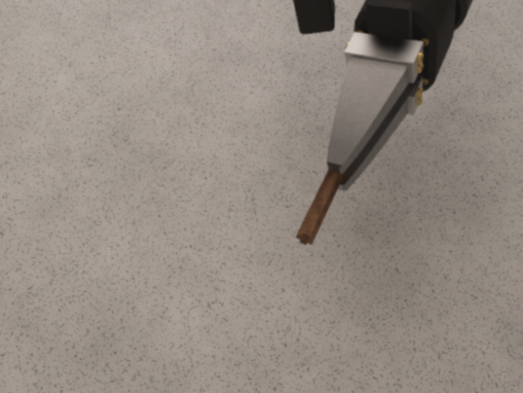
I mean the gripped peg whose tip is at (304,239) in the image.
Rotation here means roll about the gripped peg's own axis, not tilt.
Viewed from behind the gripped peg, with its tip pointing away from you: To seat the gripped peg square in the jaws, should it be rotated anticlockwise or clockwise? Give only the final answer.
clockwise
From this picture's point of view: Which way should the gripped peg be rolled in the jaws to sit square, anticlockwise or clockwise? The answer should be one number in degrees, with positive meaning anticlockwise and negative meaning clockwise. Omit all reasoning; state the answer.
+17.1
